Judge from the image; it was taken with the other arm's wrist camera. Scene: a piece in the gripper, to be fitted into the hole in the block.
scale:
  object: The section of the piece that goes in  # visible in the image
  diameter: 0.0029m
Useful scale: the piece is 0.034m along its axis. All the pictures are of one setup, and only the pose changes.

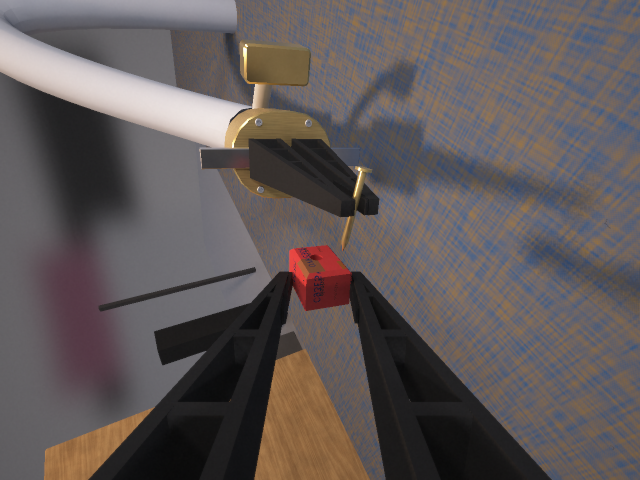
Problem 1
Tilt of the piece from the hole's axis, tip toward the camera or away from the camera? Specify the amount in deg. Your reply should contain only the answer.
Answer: 4° toward

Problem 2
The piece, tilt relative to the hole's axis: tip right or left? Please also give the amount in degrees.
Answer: 9° left

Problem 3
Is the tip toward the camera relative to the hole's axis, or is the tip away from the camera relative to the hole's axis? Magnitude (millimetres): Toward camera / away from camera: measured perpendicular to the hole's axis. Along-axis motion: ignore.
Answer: 3 mm toward
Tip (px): (342, 251)

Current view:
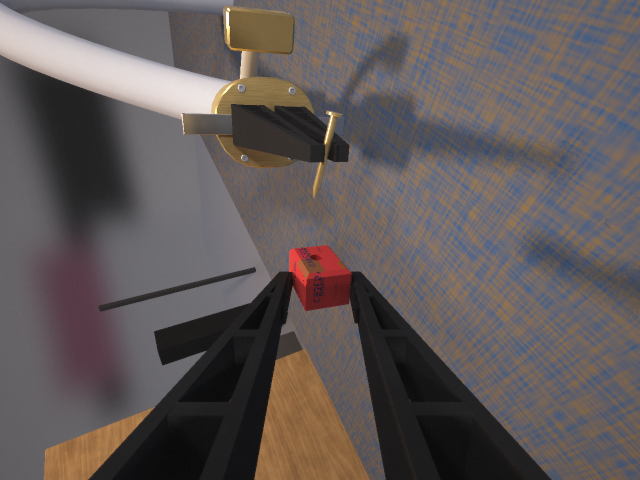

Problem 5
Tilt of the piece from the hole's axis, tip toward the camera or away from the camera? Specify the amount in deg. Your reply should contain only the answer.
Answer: 2° away

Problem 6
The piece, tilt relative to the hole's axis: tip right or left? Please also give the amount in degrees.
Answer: 11° left

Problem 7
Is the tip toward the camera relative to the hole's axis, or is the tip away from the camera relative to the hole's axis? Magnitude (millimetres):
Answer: 7 mm away
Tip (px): (313, 198)

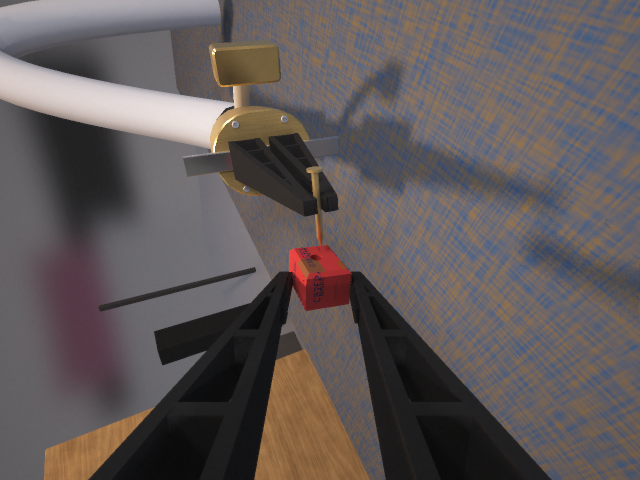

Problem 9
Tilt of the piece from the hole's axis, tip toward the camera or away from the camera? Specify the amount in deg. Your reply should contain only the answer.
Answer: 3° away

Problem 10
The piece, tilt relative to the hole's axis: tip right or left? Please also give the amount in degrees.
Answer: 7° right

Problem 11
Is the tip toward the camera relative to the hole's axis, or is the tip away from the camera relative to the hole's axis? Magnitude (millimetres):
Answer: 7 mm away
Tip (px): (320, 245)

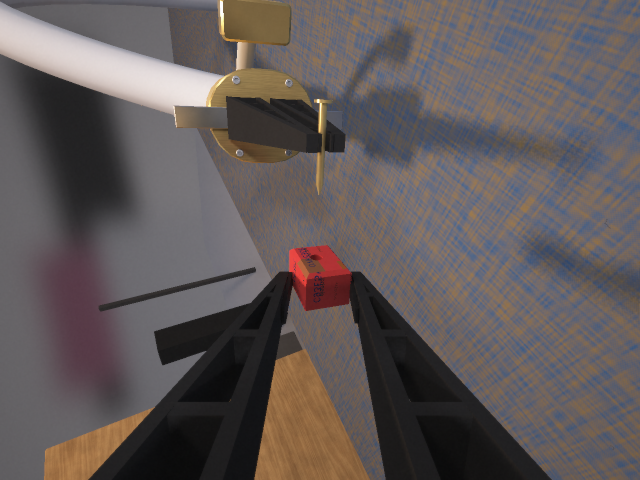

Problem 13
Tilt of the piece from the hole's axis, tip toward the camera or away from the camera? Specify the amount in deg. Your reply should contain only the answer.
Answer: 0°

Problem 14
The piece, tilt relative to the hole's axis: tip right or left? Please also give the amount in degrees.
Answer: 0°

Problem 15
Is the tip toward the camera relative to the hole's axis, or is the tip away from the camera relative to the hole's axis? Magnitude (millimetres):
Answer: 0 mm
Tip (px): (319, 195)

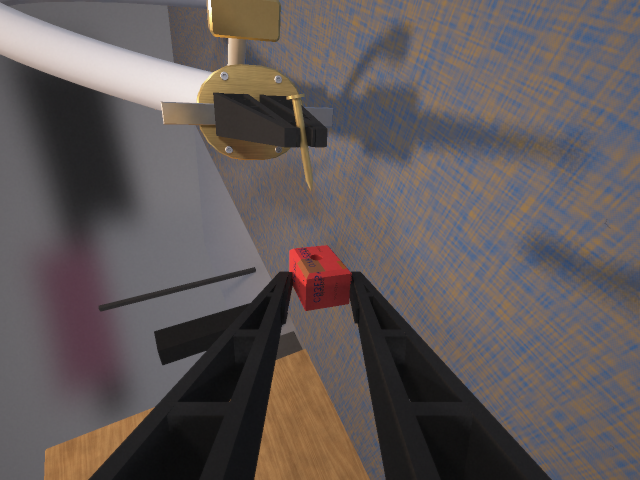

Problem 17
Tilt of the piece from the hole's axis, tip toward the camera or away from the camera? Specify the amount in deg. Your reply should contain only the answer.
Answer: 0°

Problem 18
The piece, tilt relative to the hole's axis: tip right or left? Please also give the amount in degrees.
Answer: 11° right

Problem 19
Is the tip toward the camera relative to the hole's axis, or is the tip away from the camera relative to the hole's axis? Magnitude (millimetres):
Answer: 1 mm toward
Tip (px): (311, 190)

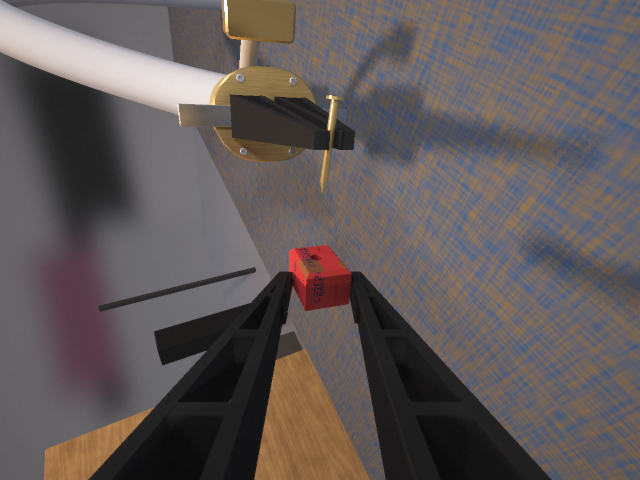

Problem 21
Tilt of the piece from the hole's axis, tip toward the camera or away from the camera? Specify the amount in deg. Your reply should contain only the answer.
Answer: 1° toward

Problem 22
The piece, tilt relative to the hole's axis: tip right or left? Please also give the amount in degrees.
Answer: 5° left

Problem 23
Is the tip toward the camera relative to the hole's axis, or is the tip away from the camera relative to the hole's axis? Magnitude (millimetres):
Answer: 1 mm toward
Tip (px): (322, 192)

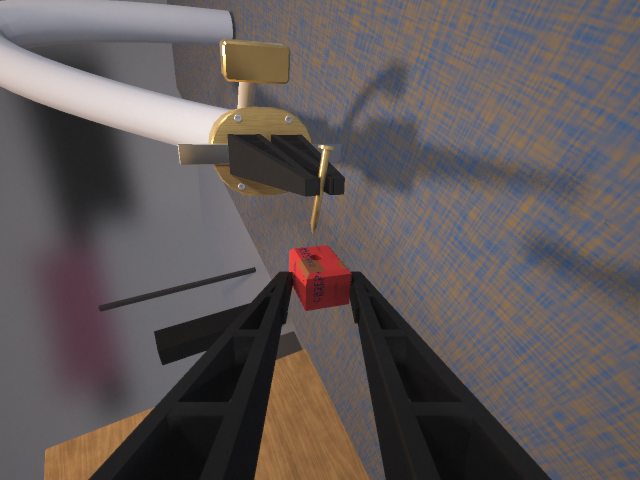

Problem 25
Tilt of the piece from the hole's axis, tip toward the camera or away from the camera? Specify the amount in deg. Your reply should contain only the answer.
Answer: 5° toward

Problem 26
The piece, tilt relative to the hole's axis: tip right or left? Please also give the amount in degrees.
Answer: 7° left

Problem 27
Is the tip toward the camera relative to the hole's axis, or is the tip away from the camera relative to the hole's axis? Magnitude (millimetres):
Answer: 3 mm toward
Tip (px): (312, 234)

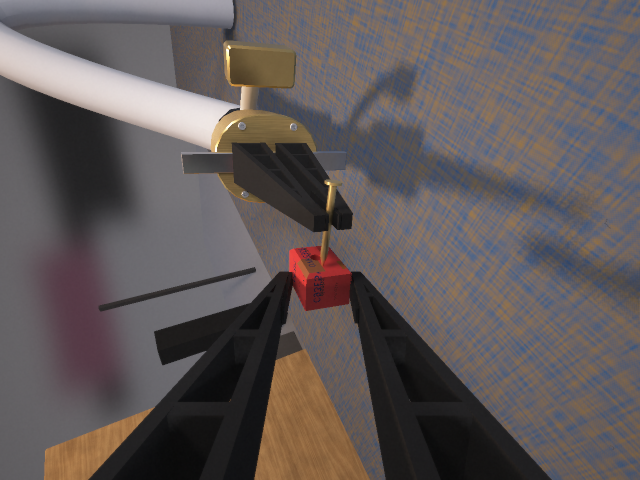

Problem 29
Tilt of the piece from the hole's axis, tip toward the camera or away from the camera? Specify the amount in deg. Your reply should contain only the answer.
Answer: 3° toward

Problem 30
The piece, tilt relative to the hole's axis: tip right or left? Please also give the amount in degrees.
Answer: 4° left

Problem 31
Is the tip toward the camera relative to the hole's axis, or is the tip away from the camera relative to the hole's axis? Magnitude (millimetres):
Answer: 8 mm toward
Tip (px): (322, 266)
